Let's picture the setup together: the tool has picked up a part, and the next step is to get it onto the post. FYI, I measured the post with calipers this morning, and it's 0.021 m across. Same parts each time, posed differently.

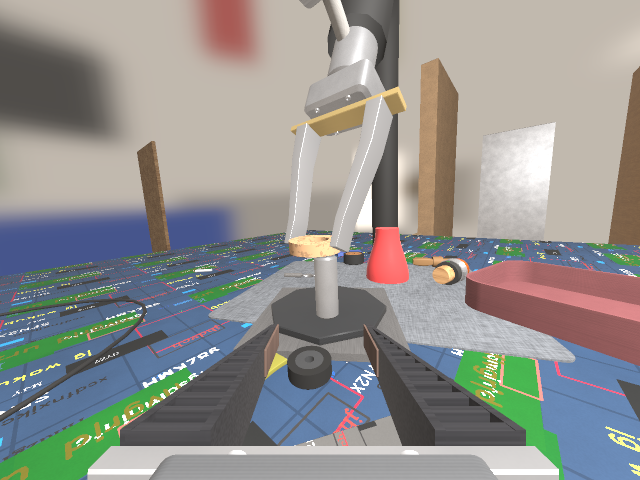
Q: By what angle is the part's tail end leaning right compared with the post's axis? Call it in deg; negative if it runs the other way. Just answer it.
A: 0

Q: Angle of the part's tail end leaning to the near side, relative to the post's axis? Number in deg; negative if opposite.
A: +2
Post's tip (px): (325, 255)
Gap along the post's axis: 7 mm

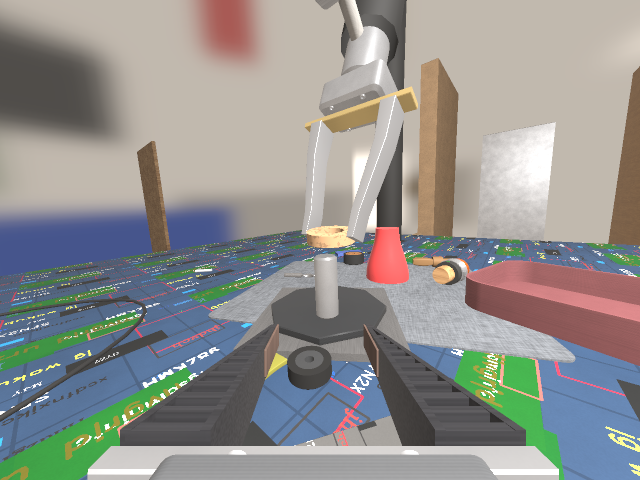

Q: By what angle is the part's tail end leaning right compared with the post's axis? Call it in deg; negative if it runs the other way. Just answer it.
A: -1

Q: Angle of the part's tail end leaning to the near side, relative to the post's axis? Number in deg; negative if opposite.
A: +6
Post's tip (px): (325, 255)
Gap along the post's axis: 12 mm

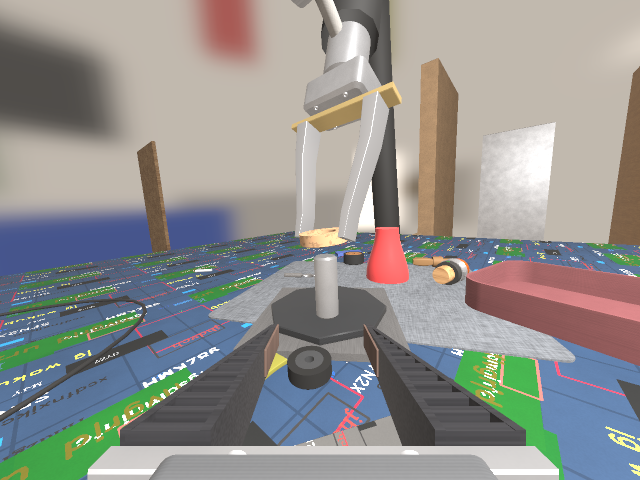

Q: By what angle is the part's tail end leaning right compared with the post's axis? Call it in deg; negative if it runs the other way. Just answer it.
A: -4

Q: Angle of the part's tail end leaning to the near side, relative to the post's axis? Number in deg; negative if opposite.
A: +1
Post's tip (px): (325, 255)
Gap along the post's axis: 12 mm
